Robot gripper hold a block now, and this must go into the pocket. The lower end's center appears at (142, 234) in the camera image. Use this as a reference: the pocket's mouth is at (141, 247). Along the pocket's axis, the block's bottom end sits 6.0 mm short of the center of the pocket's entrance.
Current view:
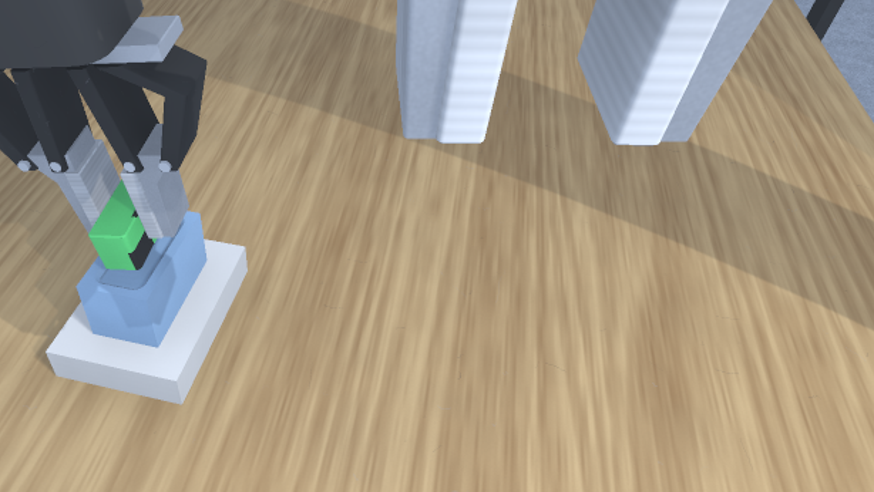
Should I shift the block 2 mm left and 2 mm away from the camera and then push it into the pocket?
Not yet. That move goes the wrong way. Tilt the block's rear end 8.9 deg right, pivoting on its lower end. Twist it 3.2 deg clockwise, as seen from its rear end. Move the block 2 mm left and 2 mm towards the camera. Then slide it straight in.
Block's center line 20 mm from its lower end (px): (126, 200)
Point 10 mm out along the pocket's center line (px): (137, 231)
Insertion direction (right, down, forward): [-0.01, 0.68, 0.73]
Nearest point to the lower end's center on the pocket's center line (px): (139, 237)
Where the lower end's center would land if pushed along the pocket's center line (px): (144, 244)
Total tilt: 9.0 deg
